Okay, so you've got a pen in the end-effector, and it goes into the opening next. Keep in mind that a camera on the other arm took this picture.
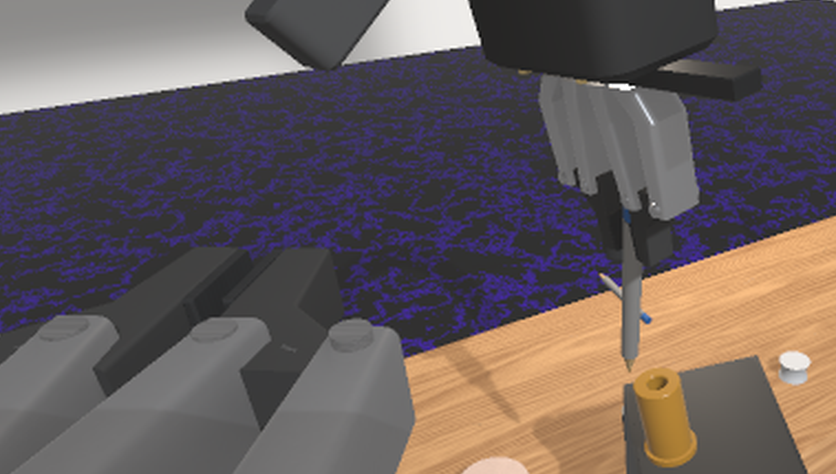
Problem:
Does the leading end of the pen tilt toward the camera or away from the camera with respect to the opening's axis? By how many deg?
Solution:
Away, 16°

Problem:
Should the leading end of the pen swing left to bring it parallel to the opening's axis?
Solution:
No

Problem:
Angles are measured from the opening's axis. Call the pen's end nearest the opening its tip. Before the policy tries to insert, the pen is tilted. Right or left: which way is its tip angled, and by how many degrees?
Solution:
Left, 10 degrees

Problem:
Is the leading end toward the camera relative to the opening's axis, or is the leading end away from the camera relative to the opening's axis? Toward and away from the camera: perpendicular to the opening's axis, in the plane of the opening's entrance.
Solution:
Toward

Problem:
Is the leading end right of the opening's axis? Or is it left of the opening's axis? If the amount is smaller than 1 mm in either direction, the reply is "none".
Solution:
Left

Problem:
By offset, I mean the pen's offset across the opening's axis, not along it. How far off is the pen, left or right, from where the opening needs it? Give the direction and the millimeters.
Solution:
11.2 mm left

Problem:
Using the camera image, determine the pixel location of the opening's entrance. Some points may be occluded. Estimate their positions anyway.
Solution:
[656, 382]

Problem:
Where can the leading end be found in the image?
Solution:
[629, 372]

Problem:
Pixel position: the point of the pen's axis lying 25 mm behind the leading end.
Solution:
[630, 337]

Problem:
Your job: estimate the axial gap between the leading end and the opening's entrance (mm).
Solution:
14.6 mm

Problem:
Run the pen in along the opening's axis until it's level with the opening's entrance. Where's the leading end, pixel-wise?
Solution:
[635, 395]
